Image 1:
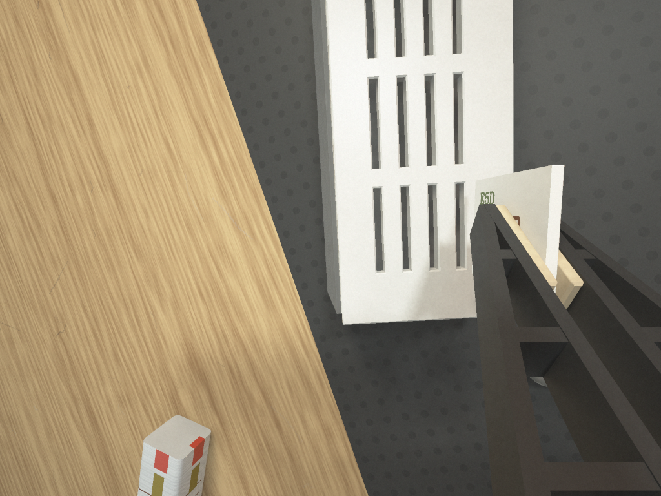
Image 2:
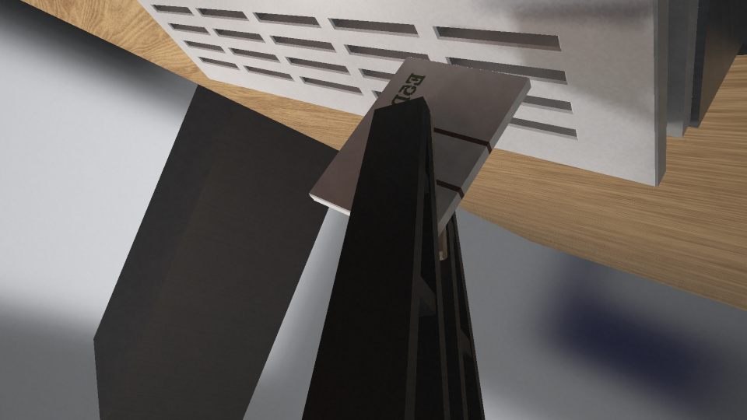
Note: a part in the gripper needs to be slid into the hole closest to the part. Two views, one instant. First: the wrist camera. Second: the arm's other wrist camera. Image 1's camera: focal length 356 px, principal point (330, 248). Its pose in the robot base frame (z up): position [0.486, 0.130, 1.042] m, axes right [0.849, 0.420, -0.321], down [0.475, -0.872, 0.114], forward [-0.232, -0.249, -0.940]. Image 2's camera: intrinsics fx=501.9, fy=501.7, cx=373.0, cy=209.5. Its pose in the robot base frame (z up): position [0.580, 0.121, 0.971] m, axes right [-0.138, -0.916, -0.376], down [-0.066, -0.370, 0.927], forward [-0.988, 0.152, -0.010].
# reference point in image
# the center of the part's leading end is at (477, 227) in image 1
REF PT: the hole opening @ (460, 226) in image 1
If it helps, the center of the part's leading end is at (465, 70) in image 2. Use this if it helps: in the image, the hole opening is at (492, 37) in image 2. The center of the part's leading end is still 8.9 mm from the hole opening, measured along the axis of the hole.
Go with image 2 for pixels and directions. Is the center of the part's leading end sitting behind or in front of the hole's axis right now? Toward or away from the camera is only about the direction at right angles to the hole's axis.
in front
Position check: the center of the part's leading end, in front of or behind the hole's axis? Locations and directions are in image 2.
in front
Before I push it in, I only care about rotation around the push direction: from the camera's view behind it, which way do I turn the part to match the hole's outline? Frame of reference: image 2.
Counterclockwise
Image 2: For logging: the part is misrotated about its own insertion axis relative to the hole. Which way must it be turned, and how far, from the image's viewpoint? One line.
counterclockwise 3 degrees
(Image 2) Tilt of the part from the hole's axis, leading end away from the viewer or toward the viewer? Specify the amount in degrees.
0°
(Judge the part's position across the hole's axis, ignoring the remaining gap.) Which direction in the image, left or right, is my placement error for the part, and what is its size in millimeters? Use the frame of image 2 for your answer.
Left, 1 mm
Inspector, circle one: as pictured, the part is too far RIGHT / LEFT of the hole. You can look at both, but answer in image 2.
Left
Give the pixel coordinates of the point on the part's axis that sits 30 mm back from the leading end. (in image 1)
(547, 235)
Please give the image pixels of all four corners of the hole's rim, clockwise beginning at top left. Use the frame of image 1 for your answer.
(455, 183), (464, 183), (465, 268), (457, 268)
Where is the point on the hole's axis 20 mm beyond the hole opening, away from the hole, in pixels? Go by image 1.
(492, 230)
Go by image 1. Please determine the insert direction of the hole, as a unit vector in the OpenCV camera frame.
[0.00, -0.10, 0.99]
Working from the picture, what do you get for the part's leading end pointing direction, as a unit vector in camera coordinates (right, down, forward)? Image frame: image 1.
[0.00, -0.11, 0.99]
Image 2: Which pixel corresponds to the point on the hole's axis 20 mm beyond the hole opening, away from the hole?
(434, 122)
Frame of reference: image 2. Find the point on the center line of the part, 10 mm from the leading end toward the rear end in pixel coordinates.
(435, 113)
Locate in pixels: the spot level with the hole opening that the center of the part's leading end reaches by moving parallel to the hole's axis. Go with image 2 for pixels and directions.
(490, 33)
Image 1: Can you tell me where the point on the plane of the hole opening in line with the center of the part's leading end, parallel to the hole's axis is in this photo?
(464, 226)
